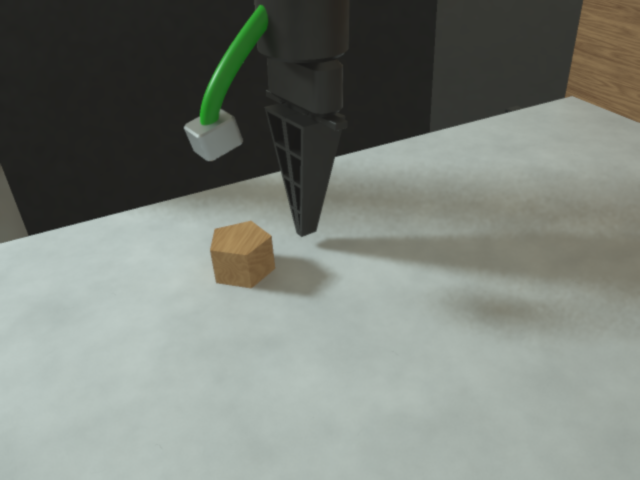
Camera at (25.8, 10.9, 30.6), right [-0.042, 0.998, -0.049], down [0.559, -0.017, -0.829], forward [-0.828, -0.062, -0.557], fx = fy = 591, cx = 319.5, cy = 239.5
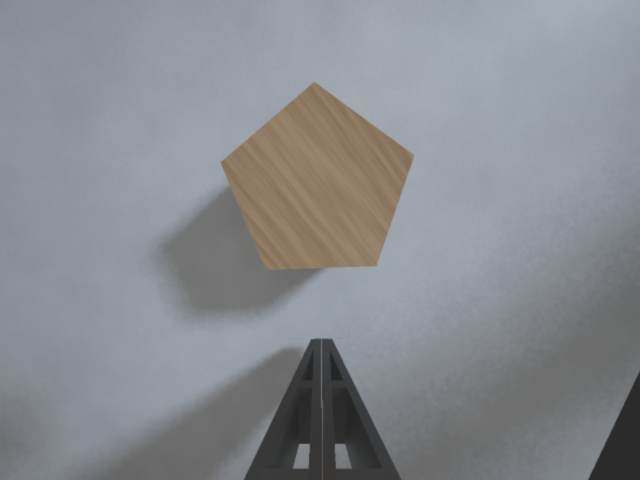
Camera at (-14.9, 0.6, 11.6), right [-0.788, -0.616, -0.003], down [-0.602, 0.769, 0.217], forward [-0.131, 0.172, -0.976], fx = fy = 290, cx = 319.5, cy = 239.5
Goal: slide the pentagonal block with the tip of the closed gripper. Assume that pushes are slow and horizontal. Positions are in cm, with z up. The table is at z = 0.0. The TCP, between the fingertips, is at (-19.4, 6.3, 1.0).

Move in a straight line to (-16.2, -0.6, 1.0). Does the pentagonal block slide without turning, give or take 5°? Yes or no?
No
